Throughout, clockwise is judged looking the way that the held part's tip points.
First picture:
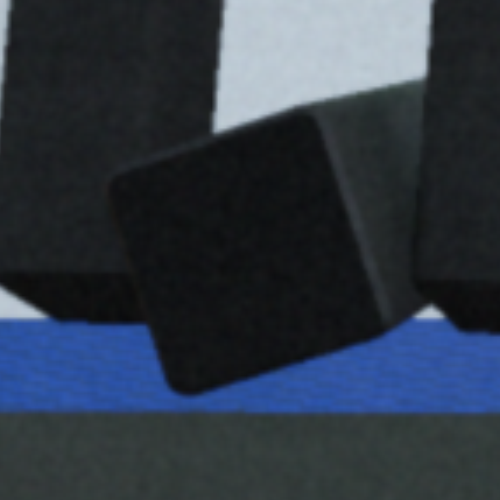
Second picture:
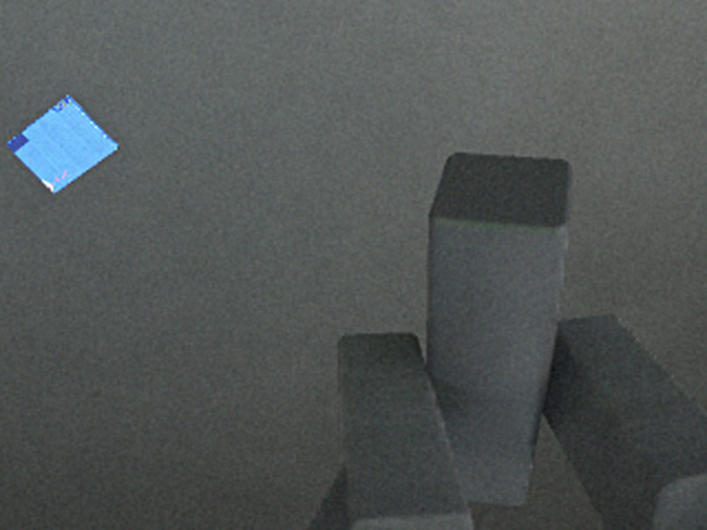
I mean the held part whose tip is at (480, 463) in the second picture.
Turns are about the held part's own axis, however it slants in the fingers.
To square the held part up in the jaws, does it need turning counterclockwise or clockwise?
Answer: Counterclockwise
